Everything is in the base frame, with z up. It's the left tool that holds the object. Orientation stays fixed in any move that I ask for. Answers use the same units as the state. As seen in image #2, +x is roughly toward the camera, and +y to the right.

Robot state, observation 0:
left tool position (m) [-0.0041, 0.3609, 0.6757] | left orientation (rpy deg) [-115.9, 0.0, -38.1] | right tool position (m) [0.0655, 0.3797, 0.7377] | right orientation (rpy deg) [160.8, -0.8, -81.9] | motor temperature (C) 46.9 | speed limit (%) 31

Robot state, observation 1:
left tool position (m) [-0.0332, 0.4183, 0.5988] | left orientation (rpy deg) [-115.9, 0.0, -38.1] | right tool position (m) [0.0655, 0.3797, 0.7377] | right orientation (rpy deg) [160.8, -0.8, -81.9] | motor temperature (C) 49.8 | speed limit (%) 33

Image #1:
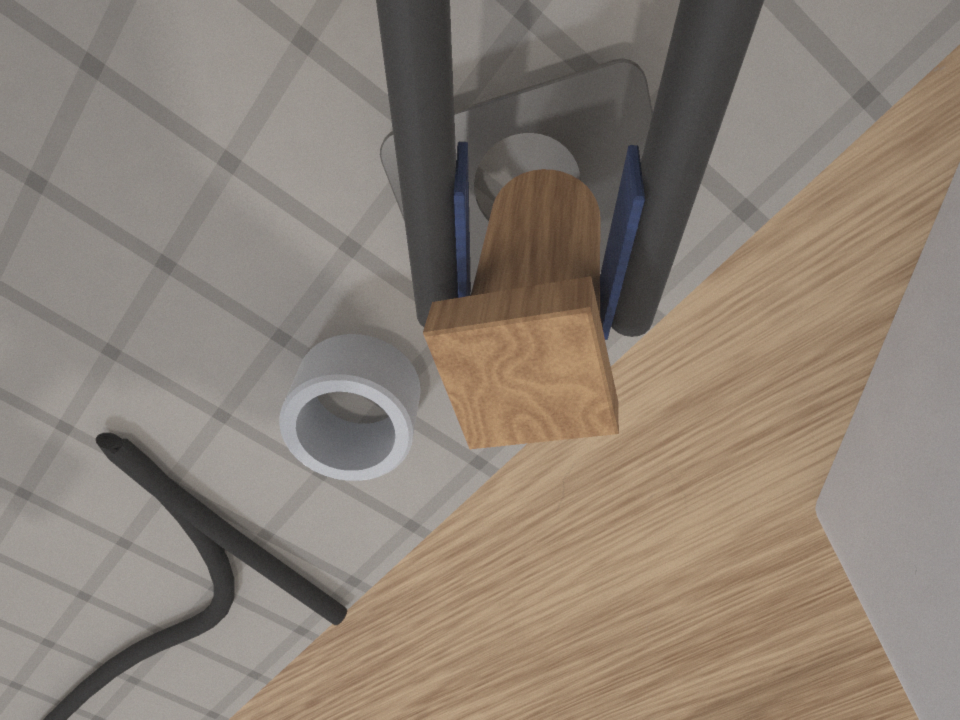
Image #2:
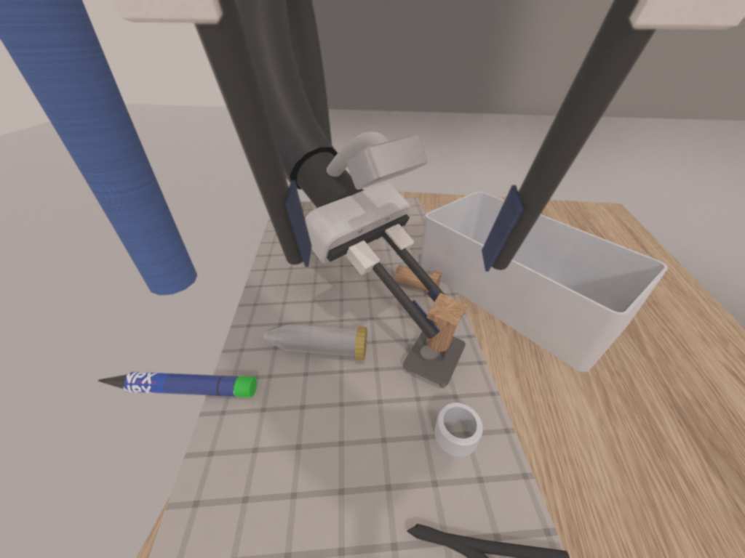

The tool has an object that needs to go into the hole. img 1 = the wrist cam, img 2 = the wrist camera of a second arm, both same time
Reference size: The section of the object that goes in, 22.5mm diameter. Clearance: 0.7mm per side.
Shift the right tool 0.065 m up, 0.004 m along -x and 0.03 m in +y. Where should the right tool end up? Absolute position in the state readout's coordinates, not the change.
[0.0615, 0.4097, 0.8027]
